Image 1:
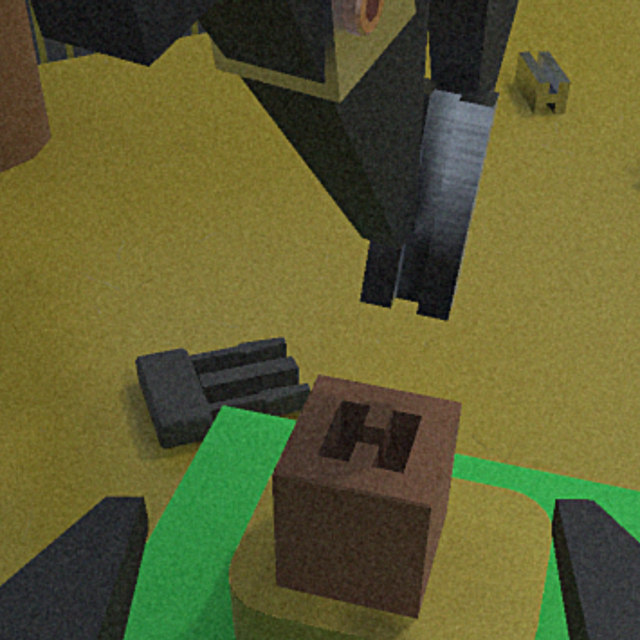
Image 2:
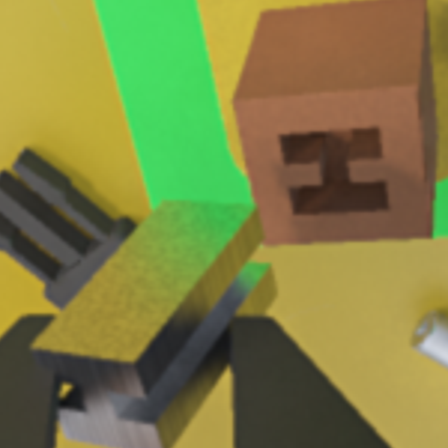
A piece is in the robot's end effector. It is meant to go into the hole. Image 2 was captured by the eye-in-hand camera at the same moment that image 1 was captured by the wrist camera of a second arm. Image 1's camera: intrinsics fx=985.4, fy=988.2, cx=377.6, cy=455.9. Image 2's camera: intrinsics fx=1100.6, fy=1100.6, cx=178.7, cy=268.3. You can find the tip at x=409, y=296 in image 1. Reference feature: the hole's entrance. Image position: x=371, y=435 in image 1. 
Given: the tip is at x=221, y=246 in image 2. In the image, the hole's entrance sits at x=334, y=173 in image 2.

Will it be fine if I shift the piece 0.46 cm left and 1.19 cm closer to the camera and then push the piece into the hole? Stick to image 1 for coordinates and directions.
No. Swing the piece's back end 6.3 deg left and 14.6 deg closer to the camera, pivoting on its tip. Twist it 3.0 deg clockwise, as seen from its back end. Then make that move, and slide it straight in.
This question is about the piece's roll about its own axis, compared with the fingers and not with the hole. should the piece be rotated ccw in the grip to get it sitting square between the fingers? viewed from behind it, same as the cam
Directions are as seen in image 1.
no
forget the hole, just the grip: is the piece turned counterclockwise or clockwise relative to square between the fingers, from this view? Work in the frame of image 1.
counterclockwise
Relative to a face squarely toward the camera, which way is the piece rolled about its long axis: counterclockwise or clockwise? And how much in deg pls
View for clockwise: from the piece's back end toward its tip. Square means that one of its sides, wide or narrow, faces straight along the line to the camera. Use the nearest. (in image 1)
clockwise, 4.1 deg
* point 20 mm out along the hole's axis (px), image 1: x=376, y=335
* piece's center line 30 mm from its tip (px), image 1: x=448, y=97
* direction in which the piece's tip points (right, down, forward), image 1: [-0.17, 0.85, 0.49]
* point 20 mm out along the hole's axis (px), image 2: x=319, y=262
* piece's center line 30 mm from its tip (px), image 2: x=102, y=397
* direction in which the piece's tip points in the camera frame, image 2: [0.46, -0.57, 0.68]
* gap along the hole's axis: 1.88 cm
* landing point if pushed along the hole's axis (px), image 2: x=244, y=165
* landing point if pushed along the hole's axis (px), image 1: x=402, y=389
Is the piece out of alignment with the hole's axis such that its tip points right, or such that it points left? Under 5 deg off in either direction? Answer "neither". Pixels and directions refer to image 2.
right
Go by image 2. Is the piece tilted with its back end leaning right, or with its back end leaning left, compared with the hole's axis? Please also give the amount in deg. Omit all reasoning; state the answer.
left, 15.7 deg
